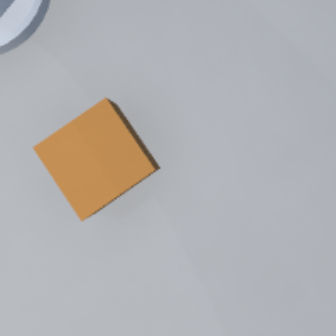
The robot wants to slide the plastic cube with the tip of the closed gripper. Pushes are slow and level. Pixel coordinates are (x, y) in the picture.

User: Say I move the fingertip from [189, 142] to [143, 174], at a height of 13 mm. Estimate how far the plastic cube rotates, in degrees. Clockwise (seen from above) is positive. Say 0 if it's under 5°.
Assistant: 34

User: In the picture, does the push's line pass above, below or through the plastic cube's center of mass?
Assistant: Below it

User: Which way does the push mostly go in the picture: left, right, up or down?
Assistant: left
